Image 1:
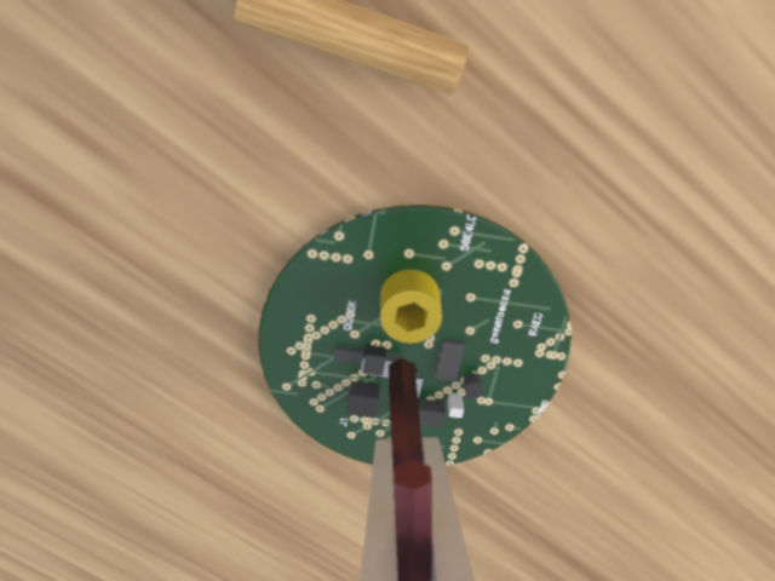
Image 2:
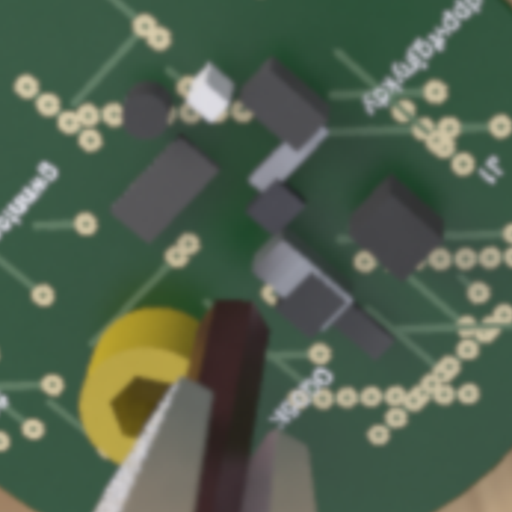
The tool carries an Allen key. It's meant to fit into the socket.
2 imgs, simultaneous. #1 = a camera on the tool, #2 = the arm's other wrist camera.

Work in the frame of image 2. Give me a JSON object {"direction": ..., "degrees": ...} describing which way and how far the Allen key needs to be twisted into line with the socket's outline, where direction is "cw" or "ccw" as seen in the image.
{"direction": "cw", "degrees": 11}
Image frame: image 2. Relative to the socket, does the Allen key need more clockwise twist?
Yes.
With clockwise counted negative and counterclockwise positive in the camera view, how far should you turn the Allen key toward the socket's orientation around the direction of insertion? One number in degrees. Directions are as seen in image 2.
-11°
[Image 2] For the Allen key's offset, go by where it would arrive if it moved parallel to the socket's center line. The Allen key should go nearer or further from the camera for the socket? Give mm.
Further, 10.6 mm.
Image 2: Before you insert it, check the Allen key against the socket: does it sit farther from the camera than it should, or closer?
Closer
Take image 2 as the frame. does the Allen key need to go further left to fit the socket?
yes
